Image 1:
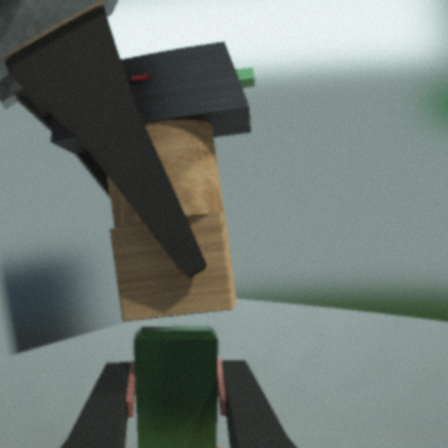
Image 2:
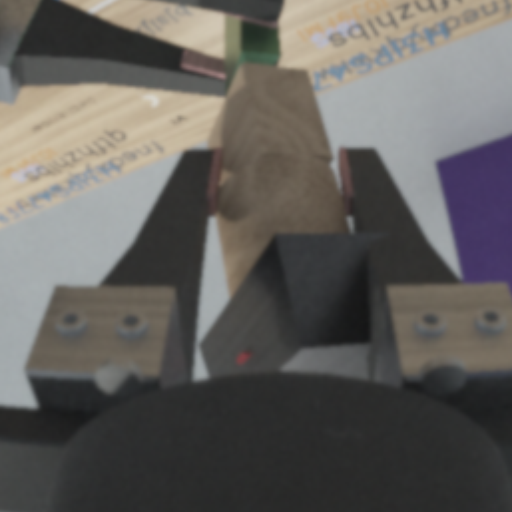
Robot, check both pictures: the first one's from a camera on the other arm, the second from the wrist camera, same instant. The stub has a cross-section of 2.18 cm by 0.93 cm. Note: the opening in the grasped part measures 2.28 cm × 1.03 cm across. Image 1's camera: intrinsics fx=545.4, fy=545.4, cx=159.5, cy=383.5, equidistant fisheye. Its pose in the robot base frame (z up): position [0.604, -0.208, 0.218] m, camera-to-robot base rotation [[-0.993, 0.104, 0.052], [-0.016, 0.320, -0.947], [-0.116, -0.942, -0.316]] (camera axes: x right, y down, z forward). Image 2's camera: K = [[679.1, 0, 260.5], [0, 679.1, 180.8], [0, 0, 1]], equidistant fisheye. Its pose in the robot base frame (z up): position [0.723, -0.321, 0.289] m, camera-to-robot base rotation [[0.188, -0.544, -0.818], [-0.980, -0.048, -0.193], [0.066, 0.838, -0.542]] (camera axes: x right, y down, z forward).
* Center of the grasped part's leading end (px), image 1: [181, 312]
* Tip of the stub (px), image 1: [175, 328]
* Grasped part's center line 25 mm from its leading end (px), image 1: [169, 219]
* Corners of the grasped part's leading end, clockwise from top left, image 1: [121, 322], [135, 315], [236, 304], [234, 309]
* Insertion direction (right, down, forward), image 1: [0.02, 0.94, 0.33]
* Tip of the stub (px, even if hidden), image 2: [252, 88]
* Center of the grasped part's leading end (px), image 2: [255, 107]
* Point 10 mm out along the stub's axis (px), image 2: [253, 124]
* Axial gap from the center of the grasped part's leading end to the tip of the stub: 4.0 mm
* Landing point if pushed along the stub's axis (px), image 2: [254, 93]
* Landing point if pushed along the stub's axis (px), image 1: [181, 327]
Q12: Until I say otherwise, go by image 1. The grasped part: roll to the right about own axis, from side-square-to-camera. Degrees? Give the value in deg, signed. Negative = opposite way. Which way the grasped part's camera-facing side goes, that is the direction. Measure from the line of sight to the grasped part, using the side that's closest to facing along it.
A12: -9
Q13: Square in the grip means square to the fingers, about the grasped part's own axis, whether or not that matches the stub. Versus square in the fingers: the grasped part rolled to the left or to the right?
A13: Left
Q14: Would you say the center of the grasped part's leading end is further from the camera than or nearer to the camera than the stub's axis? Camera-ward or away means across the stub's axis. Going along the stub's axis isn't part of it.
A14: Further
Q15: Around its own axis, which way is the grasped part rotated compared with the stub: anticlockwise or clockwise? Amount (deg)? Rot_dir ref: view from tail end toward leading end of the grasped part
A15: 8° clockwise
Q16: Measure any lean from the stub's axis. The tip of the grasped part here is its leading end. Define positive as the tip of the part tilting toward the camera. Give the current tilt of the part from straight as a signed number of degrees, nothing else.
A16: 7
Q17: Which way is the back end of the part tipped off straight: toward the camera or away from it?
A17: The back end is tipped away from the camera.
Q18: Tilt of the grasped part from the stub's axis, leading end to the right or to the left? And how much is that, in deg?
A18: 6° right
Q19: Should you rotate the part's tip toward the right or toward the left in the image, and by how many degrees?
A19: Toward the left, 6°
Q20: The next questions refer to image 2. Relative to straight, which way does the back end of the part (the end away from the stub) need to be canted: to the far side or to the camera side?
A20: Far side
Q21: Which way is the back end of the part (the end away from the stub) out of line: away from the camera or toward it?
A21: Toward it
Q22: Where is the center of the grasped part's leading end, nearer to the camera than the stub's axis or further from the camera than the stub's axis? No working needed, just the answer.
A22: Further
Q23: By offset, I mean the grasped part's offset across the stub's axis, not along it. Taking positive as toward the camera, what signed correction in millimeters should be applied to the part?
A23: +1.8 mm
